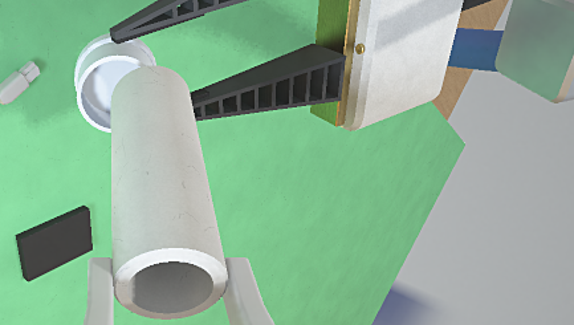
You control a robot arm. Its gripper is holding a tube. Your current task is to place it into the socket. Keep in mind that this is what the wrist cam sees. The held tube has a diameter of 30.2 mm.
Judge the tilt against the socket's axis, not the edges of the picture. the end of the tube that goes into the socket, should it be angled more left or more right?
left

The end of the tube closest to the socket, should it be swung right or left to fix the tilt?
It should be swung left.

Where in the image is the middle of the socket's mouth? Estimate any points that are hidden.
(117, 96)

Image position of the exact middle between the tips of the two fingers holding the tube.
(166, 267)

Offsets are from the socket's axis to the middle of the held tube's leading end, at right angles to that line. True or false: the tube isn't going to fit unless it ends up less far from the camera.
False

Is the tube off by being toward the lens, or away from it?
Toward the lens, 3.6 mm.

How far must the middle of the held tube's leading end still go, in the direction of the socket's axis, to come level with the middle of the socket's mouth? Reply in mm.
17.9 mm

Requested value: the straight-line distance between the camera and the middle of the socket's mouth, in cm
21.6 cm

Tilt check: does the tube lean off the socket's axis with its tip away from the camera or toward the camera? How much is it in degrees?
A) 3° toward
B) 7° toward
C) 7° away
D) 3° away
B

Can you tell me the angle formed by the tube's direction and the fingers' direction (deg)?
7°

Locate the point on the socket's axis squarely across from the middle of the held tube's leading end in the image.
(118, 115)

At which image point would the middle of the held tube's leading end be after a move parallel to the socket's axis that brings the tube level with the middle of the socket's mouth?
(146, 83)

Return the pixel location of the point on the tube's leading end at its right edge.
(190, 96)

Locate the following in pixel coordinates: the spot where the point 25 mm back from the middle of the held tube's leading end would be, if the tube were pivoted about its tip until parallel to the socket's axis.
(156, 133)

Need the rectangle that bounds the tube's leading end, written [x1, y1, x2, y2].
[110, 65, 189, 134]

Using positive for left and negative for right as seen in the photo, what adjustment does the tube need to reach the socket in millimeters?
+12.6 mm

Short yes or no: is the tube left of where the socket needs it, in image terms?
No

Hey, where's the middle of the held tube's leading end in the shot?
(150, 102)
